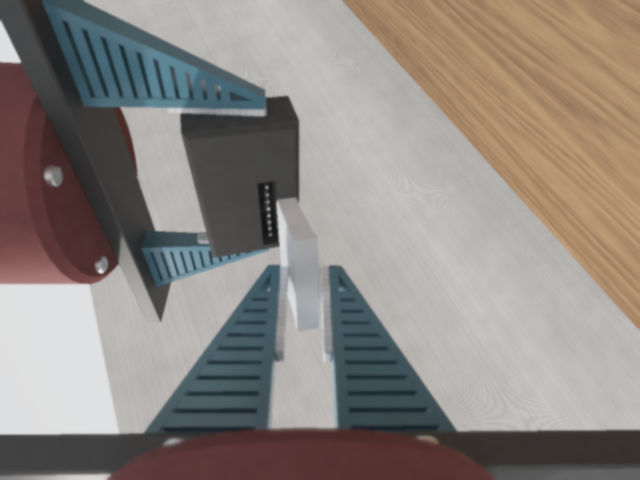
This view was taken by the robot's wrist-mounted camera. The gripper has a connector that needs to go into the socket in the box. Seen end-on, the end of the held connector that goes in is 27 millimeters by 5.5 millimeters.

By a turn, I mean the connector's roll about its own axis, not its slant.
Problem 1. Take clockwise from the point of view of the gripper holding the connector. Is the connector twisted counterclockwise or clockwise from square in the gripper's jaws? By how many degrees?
2 degrees counterclockwise

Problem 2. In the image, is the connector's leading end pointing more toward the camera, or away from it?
Away
